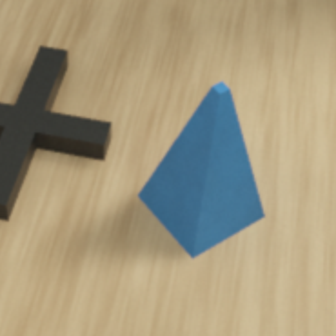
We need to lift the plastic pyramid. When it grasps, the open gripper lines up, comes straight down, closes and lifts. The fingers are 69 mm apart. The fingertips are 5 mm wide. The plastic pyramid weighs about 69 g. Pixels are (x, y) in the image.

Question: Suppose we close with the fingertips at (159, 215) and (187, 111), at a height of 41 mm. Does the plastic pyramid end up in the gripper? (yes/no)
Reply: no
